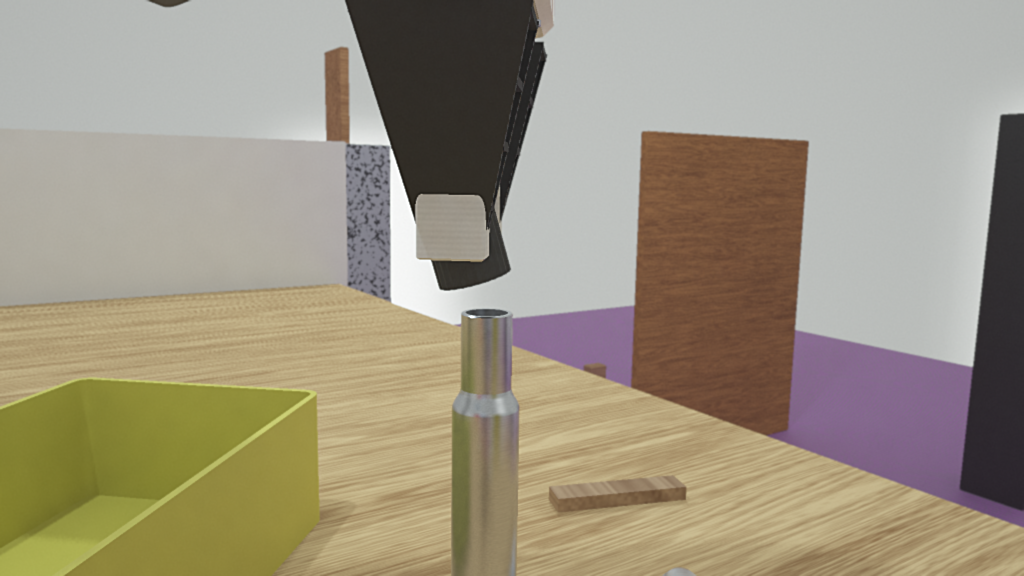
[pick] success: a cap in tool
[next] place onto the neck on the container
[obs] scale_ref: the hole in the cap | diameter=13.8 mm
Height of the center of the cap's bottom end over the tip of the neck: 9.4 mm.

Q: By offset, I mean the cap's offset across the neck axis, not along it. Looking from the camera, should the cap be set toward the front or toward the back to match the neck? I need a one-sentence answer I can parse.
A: It should be set toward the back.
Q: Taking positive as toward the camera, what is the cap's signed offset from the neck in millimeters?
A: +5 mm
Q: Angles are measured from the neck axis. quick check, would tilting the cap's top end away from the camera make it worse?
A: no
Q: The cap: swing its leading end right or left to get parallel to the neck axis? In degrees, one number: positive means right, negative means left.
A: -16
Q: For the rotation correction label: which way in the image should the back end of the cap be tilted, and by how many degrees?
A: Right, 16°
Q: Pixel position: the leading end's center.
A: (475,278)
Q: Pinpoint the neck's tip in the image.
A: (486,312)
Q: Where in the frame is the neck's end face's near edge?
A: (487,317)
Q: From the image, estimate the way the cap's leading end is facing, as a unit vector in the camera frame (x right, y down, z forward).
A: [0.26, 0.95, 0.20]
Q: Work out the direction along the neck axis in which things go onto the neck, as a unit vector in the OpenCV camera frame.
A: [-0.02, 0.99, 0.15]
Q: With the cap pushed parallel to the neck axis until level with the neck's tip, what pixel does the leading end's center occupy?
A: (474,315)
